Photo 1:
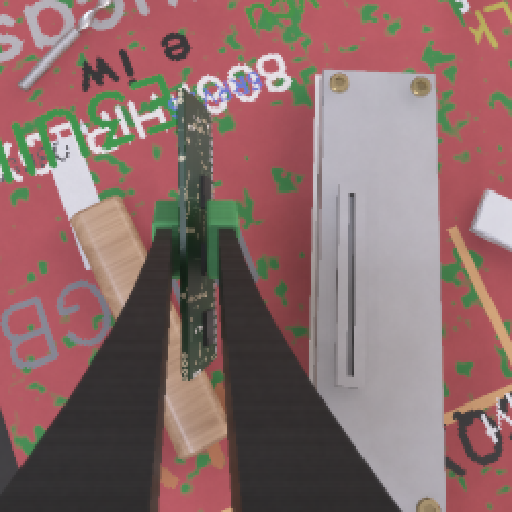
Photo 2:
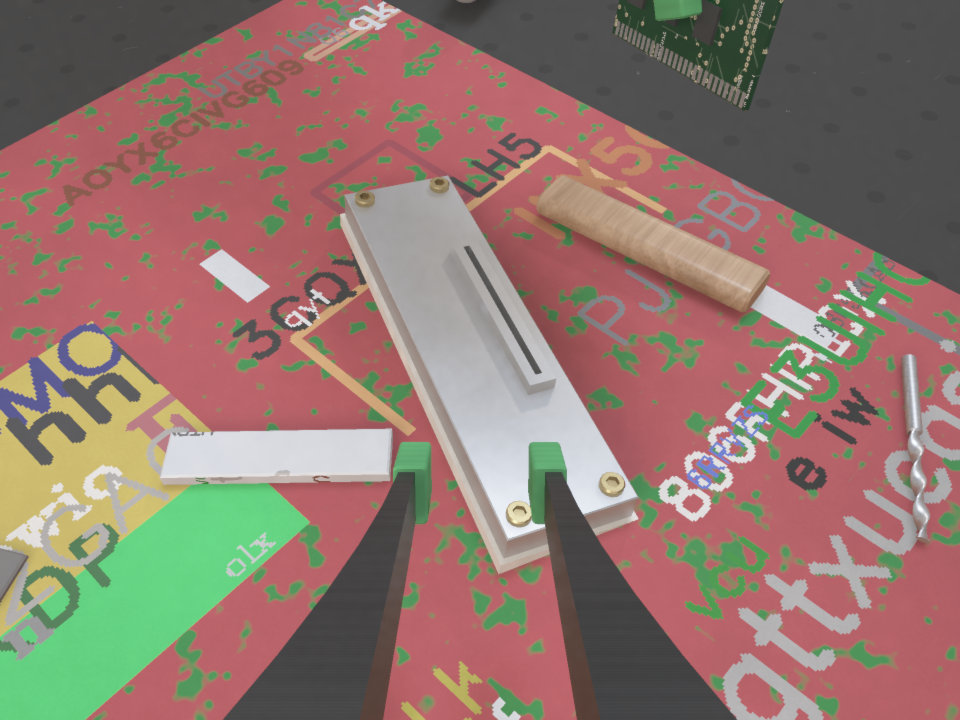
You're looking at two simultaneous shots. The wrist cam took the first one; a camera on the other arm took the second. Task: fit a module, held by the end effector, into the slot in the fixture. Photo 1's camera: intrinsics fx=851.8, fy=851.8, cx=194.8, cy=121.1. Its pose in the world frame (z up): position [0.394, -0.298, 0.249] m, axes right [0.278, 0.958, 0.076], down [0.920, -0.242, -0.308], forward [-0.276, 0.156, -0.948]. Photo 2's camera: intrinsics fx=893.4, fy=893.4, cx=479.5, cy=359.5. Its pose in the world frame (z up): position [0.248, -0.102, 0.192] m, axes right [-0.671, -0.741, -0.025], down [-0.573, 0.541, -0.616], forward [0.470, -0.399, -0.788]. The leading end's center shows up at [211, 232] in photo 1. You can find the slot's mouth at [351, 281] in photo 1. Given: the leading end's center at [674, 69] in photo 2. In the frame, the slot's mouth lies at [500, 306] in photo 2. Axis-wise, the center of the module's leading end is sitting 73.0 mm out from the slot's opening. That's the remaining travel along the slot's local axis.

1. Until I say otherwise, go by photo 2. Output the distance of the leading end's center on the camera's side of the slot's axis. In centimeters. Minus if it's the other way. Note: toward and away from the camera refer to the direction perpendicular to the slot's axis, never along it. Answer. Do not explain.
-2.44
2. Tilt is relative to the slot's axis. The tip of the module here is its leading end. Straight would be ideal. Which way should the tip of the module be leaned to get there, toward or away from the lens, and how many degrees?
Away from the lens, 13°
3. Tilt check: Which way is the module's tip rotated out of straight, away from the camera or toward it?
The tip is rotated 13° toward the camera.
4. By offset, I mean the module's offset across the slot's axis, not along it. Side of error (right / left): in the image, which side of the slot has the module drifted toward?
Right
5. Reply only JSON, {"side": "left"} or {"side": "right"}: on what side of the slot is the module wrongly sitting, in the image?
{"side": "right"}
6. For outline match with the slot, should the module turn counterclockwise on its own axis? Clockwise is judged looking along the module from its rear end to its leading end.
No
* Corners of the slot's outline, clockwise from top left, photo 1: [348, 193], [355, 193], [354, 375], [347, 374]
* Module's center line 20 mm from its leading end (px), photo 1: [195, 231]
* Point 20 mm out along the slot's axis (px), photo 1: [360, 271]
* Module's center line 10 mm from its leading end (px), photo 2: [685, 29]
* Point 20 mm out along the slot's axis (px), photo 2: [507, 257]
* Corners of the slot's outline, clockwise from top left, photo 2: [463, 247], [469, 246], [541, 372], [535, 374]
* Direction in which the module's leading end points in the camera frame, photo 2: [-0.13, 0.80, 0.59]
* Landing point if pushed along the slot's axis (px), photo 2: [617, 274]
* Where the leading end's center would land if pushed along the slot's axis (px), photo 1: [217, 278]
